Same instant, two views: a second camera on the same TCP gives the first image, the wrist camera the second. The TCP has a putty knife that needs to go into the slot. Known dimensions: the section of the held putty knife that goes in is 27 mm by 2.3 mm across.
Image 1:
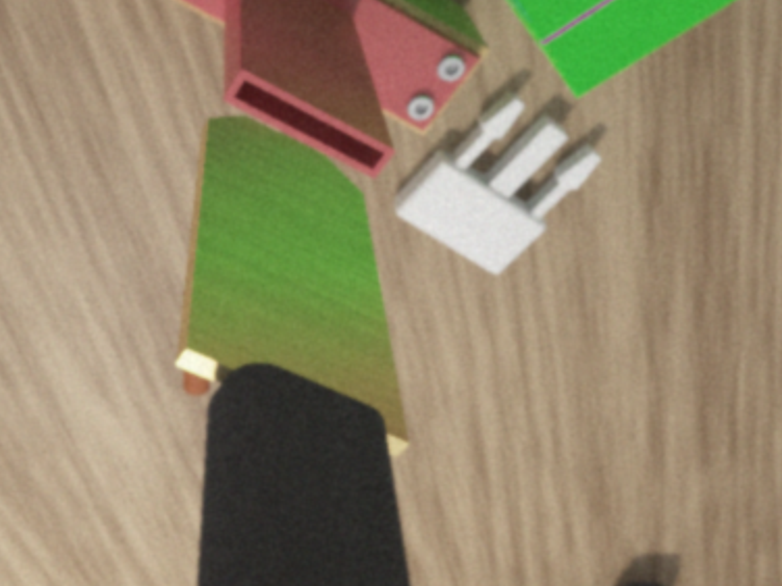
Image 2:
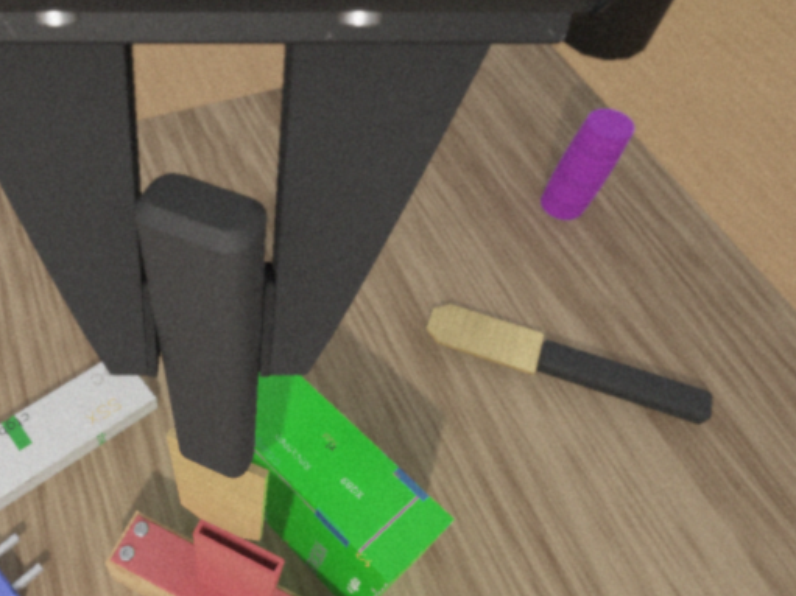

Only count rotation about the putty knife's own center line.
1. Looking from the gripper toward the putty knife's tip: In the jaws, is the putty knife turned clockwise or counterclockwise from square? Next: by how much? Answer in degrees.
clockwise, 26 degrees

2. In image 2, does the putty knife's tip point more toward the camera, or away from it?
away

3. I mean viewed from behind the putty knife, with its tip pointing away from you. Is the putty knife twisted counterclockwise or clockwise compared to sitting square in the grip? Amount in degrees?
clockwise, 26 degrees

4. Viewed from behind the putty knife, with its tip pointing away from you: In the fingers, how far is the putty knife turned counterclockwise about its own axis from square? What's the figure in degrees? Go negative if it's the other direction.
-26
